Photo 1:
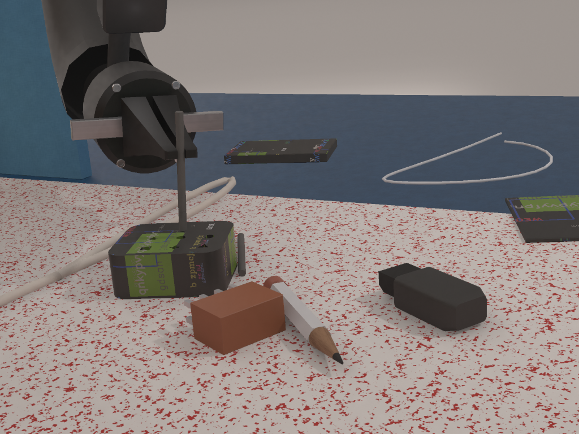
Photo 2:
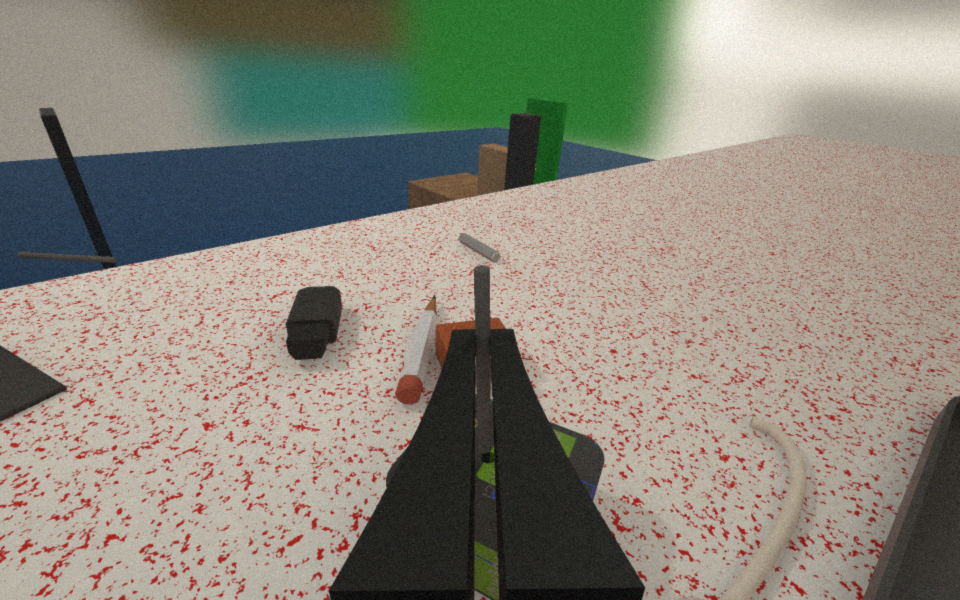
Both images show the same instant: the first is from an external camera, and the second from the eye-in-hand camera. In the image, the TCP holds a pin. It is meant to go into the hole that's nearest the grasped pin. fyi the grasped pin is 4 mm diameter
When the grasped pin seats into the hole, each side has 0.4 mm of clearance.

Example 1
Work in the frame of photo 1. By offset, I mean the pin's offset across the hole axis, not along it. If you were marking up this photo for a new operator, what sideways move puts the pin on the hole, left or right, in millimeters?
Left, 1.4 mm

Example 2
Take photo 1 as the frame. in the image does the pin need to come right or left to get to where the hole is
left

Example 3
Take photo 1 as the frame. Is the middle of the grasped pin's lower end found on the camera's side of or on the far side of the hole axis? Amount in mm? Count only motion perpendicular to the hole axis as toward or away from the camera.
far side, 0.2 mm

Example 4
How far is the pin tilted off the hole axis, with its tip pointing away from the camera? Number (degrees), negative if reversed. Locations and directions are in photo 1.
+1.0

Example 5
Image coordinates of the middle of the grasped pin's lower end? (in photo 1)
[182, 230]

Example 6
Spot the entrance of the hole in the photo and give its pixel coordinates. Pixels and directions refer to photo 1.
[181, 237]

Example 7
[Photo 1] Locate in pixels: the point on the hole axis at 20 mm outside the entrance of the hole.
[176, 200]

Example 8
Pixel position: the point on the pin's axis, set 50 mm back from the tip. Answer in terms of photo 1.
[179, 134]

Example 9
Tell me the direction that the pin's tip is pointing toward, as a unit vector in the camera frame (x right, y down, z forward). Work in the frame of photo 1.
[-0.01, 0.95, 0.30]

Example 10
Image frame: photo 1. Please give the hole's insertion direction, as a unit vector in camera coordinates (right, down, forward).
[0.07, 0.95, 0.30]

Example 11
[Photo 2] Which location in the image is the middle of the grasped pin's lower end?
[484, 449]

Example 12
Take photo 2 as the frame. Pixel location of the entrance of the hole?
[488, 457]

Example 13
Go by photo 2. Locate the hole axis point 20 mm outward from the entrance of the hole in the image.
[492, 410]

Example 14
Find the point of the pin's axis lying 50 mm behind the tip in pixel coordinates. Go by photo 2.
[482, 308]

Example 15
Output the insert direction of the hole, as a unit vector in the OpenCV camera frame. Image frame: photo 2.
[-0.06, 0.87, 0.49]

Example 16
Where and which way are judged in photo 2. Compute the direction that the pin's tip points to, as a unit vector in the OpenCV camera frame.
[0.02, 0.89, 0.46]

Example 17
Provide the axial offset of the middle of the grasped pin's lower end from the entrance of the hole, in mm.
3.6 mm

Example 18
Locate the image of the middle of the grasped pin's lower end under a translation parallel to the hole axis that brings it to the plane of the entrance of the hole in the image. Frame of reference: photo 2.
[483, 456]

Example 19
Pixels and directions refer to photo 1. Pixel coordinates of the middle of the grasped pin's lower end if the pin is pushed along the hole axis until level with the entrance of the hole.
[183, 237]
